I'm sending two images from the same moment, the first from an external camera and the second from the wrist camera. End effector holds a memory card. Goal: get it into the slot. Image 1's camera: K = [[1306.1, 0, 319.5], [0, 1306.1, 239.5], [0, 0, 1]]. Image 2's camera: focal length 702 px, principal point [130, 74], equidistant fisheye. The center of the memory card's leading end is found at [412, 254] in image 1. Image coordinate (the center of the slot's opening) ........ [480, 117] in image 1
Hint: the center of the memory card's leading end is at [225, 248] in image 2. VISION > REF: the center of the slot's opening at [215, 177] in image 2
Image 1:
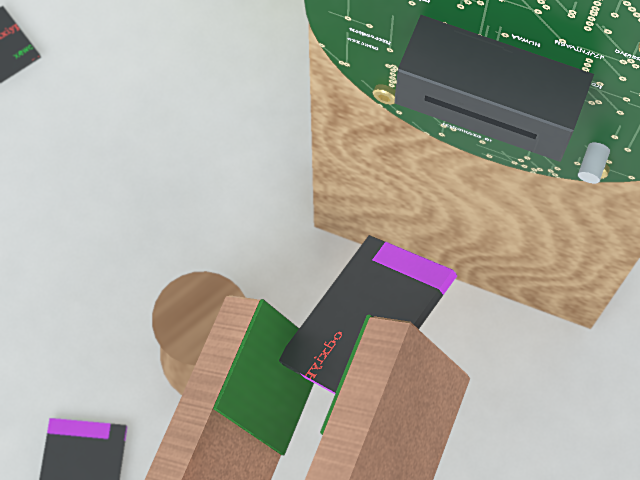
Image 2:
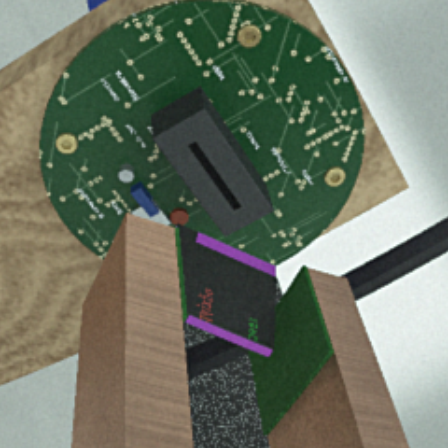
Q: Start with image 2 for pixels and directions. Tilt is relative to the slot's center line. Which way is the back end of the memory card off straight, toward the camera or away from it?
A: Toward the camera, by 12°.
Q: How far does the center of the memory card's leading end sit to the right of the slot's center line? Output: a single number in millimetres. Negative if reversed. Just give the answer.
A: -1
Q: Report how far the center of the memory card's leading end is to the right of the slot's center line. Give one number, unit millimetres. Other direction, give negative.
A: -1
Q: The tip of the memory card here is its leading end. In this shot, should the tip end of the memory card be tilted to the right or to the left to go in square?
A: It should be tilted to the left.
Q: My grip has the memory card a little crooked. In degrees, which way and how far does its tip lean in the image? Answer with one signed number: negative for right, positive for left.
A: -8°
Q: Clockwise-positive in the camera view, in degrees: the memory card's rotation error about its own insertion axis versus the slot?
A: -35°
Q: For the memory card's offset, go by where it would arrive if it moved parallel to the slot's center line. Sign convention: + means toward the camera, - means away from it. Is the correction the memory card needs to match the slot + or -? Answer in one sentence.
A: The correction is -.
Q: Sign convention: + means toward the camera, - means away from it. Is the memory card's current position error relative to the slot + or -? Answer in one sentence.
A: The error is +.
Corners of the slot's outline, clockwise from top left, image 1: [425, 95], [537, 134], [535, 139], [424, 100]
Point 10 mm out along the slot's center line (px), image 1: [464, 158]
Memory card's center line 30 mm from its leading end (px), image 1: [323, 375]
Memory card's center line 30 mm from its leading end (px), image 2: [213, 323]
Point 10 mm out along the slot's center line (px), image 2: [219, 198]
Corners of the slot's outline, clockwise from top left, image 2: [187, 145], [195, 141], [242, 206], [234, 211]
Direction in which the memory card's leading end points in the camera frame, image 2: [0.19, -0.23, 0.95]
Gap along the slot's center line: 33 mm
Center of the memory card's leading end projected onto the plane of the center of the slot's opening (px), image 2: [212, 169]
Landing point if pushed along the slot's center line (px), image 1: [468, 112]
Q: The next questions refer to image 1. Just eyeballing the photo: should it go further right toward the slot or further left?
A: It should go further right.
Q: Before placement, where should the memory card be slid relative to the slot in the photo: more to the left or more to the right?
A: It should be slid more to the right.
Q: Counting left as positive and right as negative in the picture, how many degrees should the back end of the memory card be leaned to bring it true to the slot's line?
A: -14°
